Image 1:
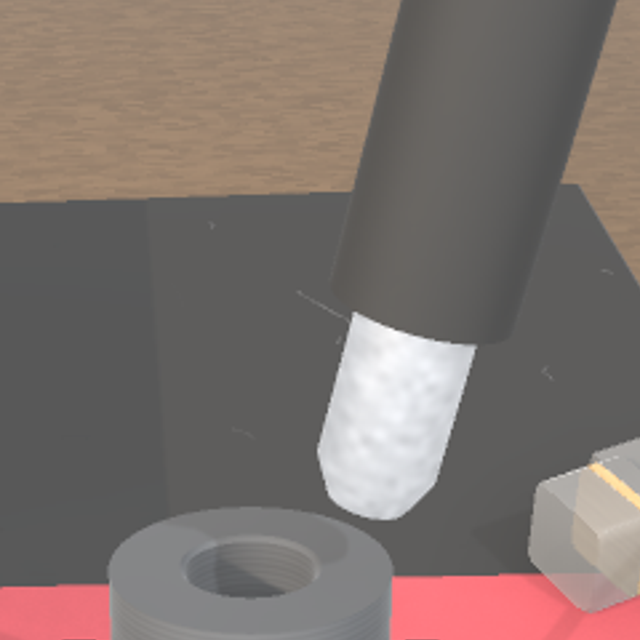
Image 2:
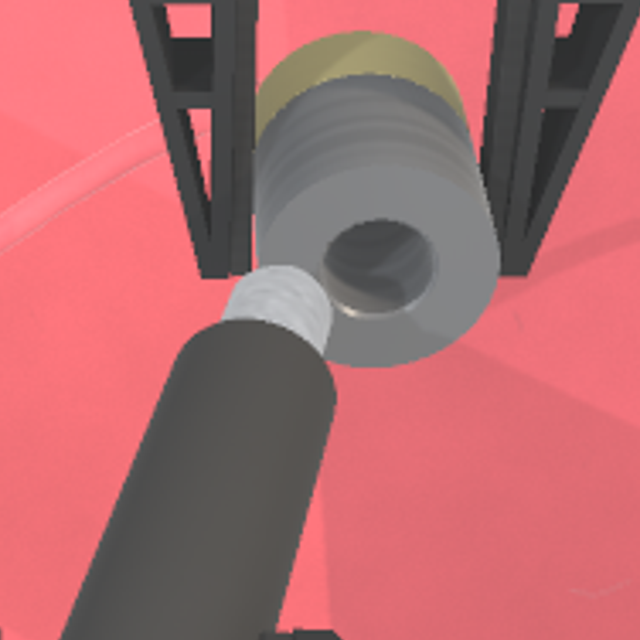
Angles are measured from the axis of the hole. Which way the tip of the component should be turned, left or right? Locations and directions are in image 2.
It should be turned to the left.

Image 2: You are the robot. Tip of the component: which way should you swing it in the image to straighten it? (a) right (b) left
b

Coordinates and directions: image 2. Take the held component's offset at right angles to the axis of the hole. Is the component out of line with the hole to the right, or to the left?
left

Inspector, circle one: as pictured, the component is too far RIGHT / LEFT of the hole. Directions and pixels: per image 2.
Left

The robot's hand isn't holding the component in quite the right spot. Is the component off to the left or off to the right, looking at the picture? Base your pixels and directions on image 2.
It's off to the left.

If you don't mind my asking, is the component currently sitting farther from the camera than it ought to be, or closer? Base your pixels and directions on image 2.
closer

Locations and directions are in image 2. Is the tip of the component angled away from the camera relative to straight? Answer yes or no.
yes

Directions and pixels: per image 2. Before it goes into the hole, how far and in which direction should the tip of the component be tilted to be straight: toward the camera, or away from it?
6.1° toward the camera

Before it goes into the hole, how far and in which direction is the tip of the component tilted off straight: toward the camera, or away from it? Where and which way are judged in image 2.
6.1° away from the camera
